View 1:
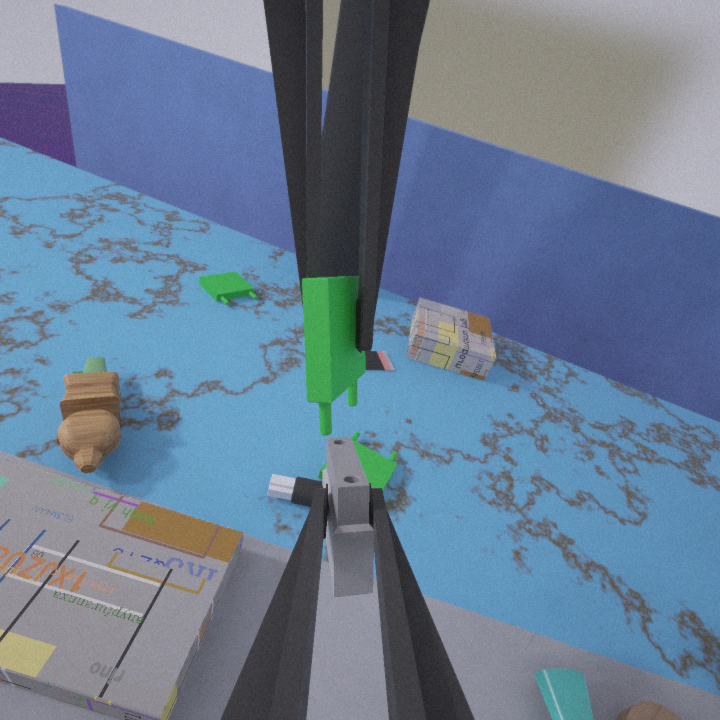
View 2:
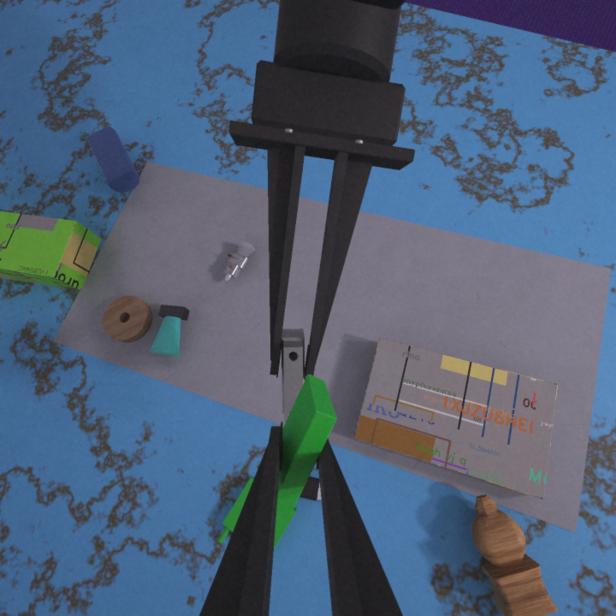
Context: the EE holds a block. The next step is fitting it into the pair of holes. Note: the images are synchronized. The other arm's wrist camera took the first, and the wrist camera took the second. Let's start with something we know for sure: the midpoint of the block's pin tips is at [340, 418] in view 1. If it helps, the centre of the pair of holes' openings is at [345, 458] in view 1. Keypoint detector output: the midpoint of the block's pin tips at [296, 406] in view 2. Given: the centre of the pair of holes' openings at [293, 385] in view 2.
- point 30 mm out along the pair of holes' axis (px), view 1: [345, 376]
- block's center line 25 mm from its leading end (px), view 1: [338, 350]
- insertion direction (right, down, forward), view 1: [-0.01, 0.98, 0.20]
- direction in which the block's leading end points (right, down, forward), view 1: [0.01, 0.98, 0.20]
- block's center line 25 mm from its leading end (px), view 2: [298, 431]
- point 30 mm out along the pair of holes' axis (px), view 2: [294, 410]
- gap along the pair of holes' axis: 13.1 mm
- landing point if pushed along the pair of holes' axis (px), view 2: [295, 395]
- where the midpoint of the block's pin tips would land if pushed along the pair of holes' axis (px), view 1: [340, 452]
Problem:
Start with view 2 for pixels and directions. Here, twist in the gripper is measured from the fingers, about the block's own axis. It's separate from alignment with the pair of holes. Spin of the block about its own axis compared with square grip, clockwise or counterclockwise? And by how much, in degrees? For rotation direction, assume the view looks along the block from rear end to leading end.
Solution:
25° clockwise
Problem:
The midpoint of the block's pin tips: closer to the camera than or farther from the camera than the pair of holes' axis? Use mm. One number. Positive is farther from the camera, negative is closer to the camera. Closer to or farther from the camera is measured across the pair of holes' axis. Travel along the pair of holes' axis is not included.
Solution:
5.6
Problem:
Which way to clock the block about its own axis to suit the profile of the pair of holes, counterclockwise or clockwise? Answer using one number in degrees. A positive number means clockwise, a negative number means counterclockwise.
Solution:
-25
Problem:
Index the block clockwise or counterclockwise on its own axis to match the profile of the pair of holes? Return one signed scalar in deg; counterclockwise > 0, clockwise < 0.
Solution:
25
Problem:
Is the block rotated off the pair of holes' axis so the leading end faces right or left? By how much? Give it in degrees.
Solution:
2° left
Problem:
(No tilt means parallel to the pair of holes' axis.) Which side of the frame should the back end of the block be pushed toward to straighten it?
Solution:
Left
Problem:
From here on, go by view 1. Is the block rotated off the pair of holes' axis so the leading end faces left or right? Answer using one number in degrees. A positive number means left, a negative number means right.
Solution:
-1
